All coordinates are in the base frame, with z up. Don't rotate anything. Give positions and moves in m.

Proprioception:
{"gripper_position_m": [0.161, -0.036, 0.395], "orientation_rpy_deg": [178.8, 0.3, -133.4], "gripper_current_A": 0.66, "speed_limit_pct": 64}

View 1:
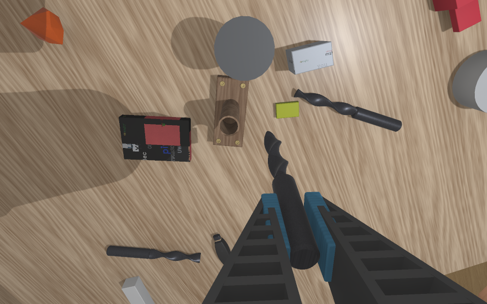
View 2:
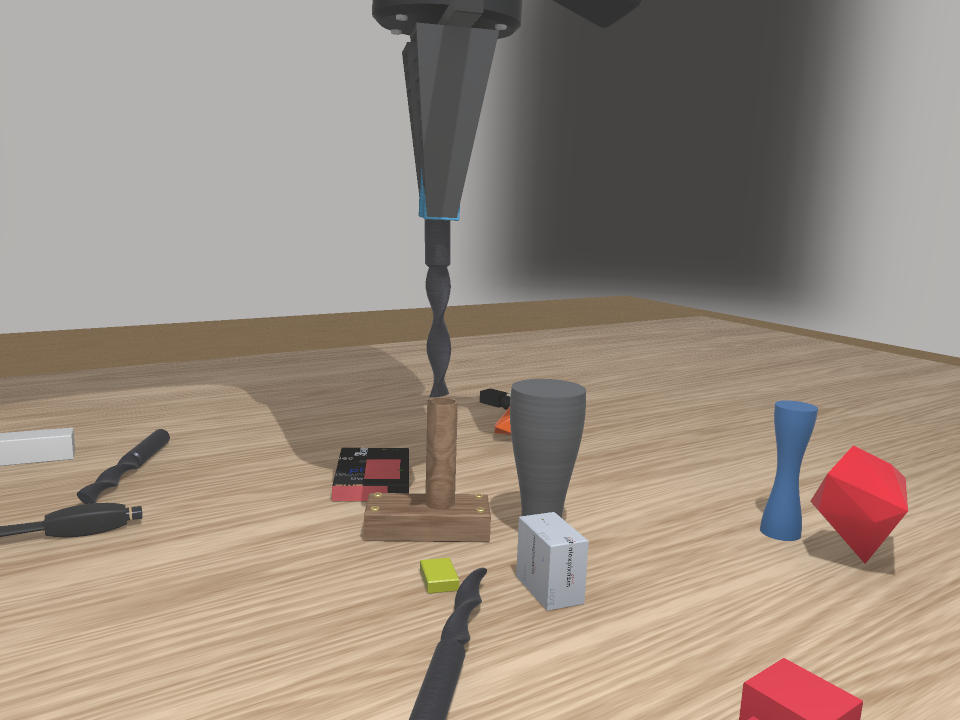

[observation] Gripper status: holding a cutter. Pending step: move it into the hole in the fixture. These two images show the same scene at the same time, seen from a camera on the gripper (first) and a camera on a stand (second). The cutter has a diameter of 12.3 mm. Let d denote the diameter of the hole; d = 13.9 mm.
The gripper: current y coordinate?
-0.036 m
